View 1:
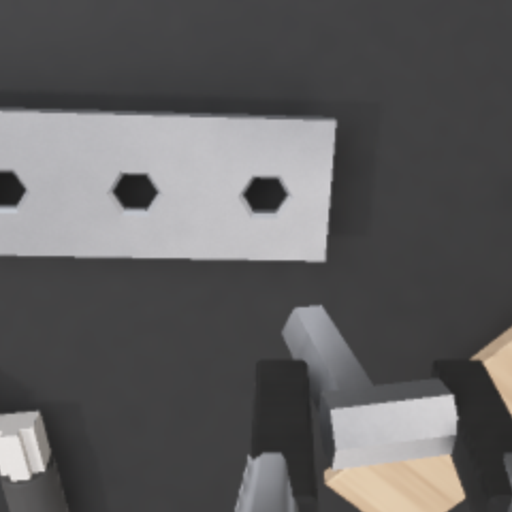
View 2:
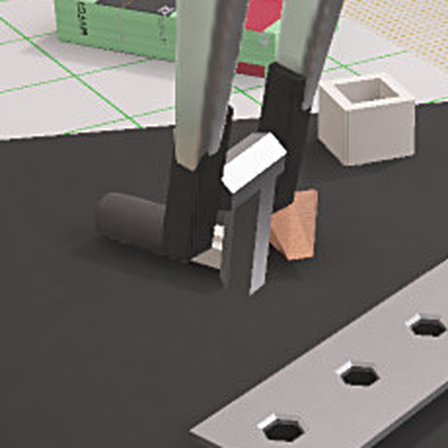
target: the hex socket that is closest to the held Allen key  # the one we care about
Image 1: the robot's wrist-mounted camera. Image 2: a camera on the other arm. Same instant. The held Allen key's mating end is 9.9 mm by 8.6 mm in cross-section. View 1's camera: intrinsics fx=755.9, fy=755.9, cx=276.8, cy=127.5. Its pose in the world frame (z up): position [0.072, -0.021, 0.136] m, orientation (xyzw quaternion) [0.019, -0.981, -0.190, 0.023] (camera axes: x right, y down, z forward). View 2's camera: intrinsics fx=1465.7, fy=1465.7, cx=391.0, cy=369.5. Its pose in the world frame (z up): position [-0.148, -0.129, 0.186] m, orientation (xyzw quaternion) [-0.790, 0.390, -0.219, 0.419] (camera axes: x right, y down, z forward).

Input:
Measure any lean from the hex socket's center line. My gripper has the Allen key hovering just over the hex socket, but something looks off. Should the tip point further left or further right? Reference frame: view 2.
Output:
Further right.

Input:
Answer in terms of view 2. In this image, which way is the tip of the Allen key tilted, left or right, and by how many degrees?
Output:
Left, 5.8 degrees

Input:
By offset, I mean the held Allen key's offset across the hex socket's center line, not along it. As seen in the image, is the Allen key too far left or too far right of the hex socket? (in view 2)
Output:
Too far left

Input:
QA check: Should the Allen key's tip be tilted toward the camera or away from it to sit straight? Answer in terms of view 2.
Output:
The tip should be tilted 15.3° toward the camera.

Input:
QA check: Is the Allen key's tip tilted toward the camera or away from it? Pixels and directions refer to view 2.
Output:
The tip is tilted 15.3° away from the camera.

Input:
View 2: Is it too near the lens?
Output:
Yes

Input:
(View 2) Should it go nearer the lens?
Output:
No

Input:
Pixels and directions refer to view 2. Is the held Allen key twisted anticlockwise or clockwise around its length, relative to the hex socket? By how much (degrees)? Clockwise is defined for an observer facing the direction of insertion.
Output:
anticlockwise, 2.9°
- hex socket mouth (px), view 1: (265, 197)
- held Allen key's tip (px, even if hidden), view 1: (307, 328)
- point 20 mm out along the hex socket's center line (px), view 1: (268, 242)
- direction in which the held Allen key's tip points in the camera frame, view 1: [-0.18, -0.13, 0.98]
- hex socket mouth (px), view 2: (283, 427)
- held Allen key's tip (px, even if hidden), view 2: (241, 281)
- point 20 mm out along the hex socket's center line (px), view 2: (281, 357)
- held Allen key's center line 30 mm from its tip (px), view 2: (251, 179)
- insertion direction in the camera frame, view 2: [-0.02, 0.83, 0.55]
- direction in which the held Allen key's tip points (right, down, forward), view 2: [-0.14, 0.66, 0.74]
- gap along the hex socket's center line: 41.2 mm
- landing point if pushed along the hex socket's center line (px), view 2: (248, 433)
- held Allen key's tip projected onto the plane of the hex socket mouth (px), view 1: (294, 217)
